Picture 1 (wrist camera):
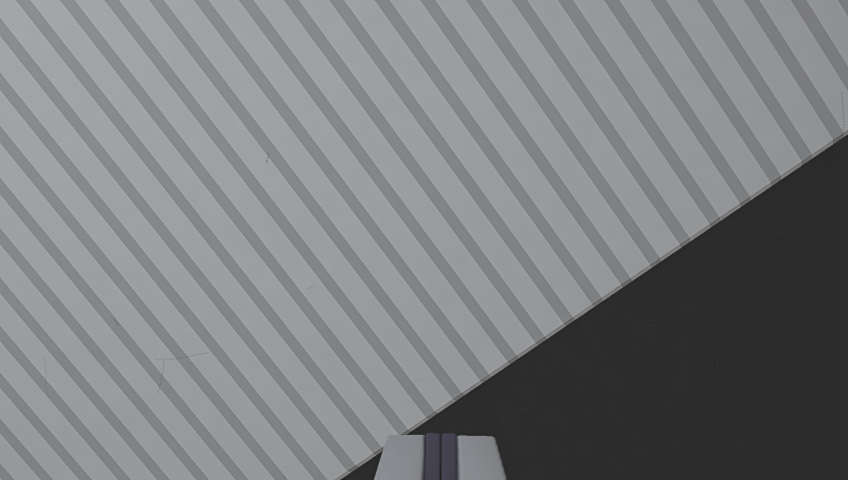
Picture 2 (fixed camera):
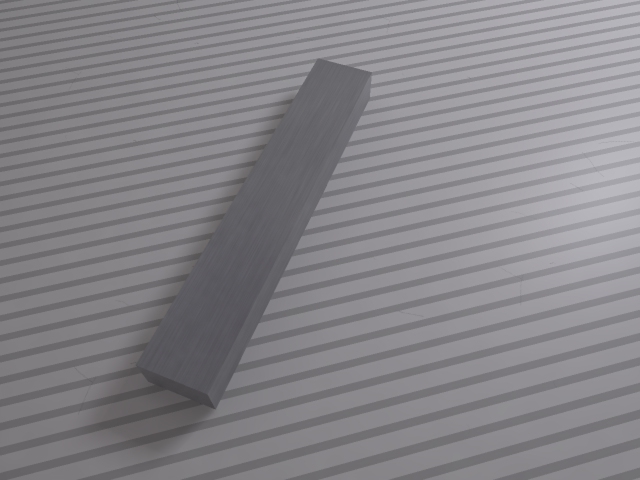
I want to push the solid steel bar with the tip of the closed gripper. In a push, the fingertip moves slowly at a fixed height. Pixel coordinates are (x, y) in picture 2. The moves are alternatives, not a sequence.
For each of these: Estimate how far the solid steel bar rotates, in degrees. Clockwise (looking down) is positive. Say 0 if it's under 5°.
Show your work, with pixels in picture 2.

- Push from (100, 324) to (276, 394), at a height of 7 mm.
Center of mass: (274, 206)
Looking along the push, its line passes 101 mm right of the center of mass.
Pushing on the right turns it counterclockwise.
Answer: -26

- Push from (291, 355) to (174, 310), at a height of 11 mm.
Center of mass: (274, 206)
Looking along the push, its line passes 81 mm left of the center of mass.
Pushing on the left turns it clockwise.
Answer: 22

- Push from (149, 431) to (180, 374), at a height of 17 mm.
Center of mass: (274, 206)
Looking along the push, its line passes 1 mm right of the center of mass.
That leaves almost no lever to turn it.
Answer: 0
